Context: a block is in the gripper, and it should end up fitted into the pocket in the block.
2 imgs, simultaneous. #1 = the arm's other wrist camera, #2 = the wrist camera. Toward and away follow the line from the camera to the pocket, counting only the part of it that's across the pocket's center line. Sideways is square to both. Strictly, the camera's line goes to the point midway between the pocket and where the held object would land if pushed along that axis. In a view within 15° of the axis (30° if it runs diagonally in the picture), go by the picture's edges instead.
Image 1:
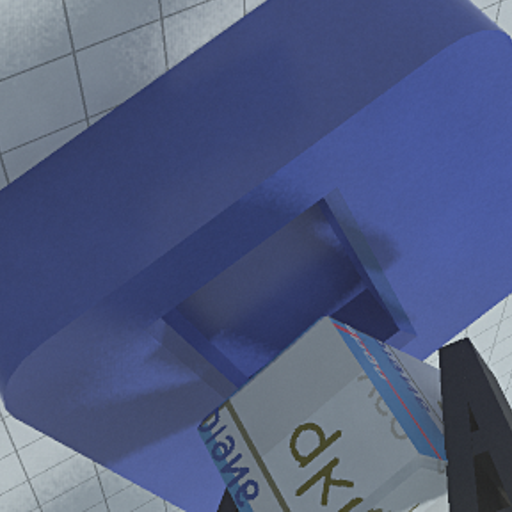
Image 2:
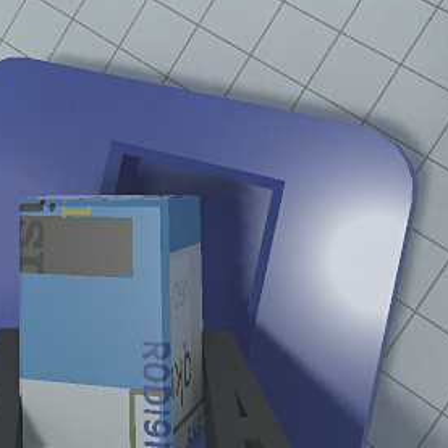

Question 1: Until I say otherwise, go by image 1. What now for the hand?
Swing the block's back end 2° right, pivoting on its leading end. Roll it 14° clockwise, as seen from its back end. Move the block 2.2 mm away from the camera. Then slide it straight in.
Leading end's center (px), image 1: (342, 396)
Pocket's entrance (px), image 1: (302, 333)
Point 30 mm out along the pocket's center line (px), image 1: (422, 504)
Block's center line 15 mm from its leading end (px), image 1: (401, 488)
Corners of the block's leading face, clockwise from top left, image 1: (203, 419), (321, 316), (451, 378), (358, 456)
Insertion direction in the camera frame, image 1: [-0.51, -0.61, 0.60]
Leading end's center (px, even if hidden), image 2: (135, 352)
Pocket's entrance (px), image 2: (158, 326)
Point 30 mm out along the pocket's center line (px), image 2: (95, 357)
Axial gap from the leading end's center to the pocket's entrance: 12.4 mm
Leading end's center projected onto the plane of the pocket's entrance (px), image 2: (158, 339)
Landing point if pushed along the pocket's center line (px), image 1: (296, 329)
